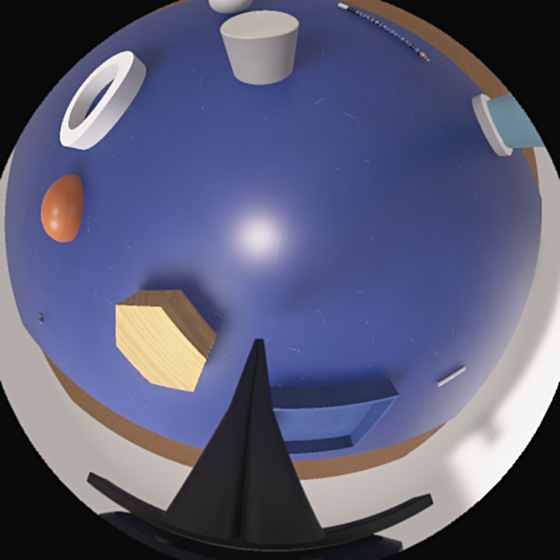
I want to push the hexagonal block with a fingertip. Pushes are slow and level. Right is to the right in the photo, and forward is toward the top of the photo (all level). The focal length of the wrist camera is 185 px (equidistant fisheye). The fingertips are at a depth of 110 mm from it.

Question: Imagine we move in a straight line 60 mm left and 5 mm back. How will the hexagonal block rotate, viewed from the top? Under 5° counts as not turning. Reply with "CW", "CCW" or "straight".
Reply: straight

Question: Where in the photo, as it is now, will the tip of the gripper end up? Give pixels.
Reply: (176, 341)

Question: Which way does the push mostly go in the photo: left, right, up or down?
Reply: left

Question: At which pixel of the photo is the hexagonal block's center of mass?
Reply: (162, 342)

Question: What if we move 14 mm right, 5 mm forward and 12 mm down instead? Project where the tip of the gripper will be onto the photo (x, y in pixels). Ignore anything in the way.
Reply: (281, 324)

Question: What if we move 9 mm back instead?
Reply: (260, 351)

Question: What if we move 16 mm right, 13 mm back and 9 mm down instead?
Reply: (285, 347)
